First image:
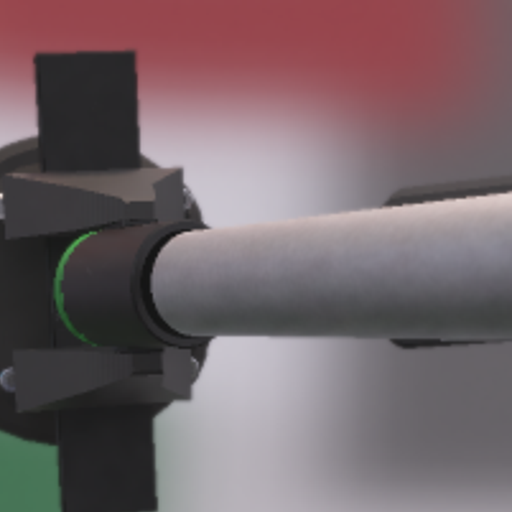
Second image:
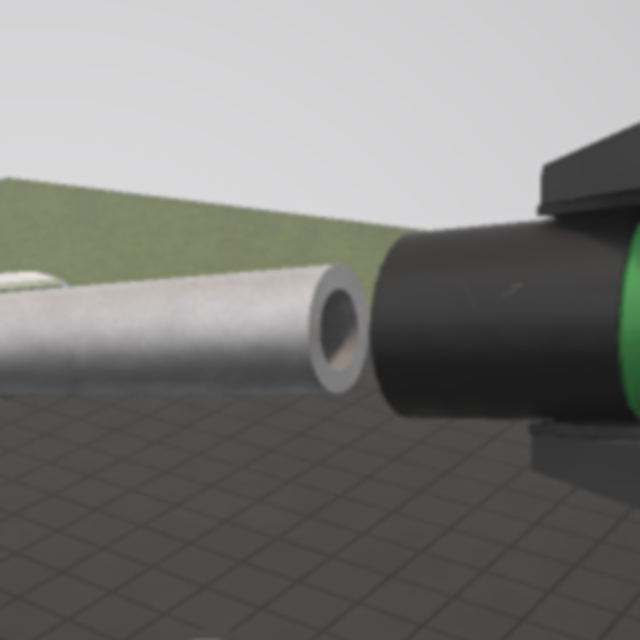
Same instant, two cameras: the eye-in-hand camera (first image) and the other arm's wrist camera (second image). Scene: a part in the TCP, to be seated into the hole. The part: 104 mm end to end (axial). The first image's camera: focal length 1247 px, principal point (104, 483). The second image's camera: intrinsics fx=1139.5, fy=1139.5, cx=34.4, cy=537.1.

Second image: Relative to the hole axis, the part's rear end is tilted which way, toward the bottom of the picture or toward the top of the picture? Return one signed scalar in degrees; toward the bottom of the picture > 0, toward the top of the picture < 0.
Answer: 0
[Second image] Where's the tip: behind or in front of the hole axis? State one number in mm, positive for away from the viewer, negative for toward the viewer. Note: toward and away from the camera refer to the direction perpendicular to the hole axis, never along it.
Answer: +5
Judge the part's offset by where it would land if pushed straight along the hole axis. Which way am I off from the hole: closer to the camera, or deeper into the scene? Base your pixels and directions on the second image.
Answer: Deeper into the scene.
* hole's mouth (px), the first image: (187, 284)
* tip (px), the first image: (195, 283)
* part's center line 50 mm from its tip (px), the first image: (451, 270)
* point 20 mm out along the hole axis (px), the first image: (265, 279)
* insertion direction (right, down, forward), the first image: [-0.48, -0.11, 0.87]
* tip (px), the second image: (339, 329)
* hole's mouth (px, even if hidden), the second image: (409, 326)
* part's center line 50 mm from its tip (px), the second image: (21, 343)
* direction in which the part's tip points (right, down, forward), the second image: [0.74, 0.08, -0.67]
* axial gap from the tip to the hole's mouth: 11 mm
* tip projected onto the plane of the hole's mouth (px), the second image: (430, 325)
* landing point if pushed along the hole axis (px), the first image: (156, 286)
